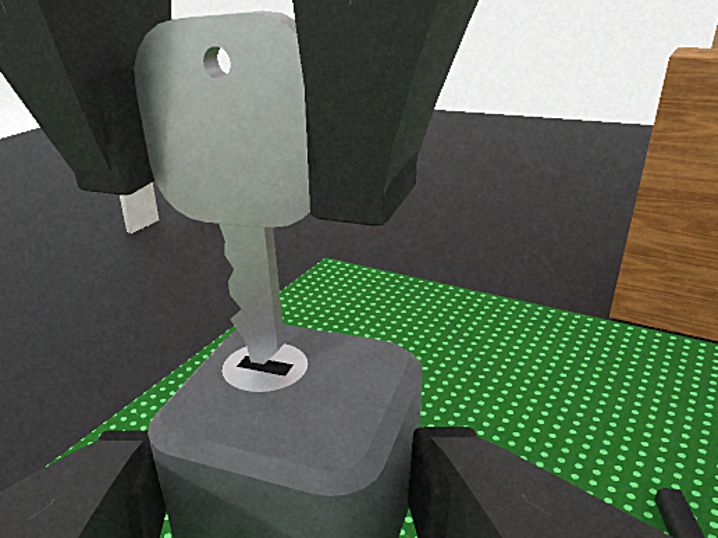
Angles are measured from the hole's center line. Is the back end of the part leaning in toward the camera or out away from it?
away
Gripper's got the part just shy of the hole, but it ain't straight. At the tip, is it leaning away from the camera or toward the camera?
Toward
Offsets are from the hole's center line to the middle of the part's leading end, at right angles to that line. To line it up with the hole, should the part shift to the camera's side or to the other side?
the camera's side
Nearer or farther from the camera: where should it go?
nearer
